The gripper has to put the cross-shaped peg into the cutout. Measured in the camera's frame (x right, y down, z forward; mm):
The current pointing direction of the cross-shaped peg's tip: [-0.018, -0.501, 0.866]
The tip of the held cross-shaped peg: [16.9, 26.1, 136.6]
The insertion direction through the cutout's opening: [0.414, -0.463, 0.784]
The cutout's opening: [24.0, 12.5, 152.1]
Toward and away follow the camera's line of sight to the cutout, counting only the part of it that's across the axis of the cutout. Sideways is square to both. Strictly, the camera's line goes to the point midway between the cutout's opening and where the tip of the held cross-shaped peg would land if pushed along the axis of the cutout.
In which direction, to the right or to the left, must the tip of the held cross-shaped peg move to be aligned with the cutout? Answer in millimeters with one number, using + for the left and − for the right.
2.9
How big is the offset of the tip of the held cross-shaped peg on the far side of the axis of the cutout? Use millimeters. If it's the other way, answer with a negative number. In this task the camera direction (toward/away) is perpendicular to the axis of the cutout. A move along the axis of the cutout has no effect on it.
3.0
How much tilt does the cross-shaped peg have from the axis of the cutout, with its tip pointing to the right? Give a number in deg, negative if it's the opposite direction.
-24
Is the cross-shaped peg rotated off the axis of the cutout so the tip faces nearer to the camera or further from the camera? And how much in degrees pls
9 degrees further
